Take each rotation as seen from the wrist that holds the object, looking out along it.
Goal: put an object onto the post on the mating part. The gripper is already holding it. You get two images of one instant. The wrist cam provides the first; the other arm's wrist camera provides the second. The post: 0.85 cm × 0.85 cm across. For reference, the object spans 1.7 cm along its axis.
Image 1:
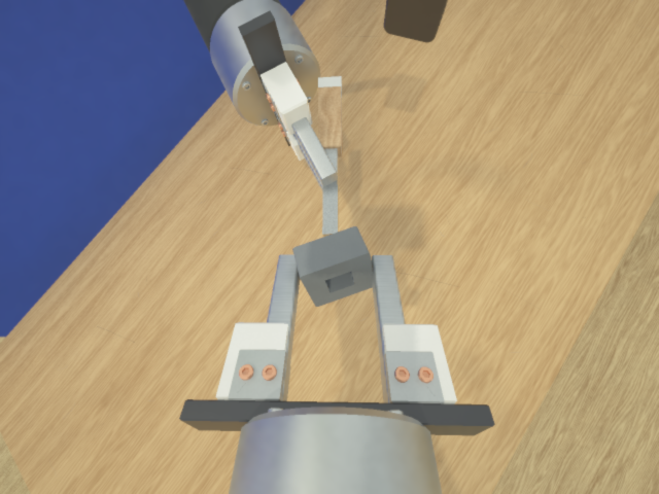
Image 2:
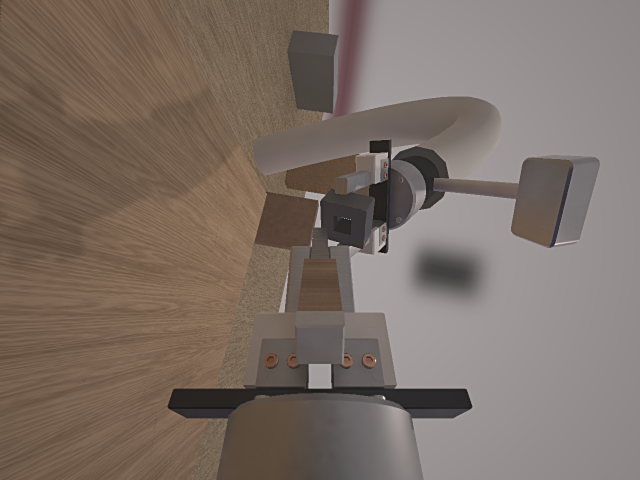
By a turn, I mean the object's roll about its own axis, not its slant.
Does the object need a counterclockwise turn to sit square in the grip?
no

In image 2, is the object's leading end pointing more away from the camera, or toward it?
toward

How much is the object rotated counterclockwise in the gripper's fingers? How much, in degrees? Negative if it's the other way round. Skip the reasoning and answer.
10
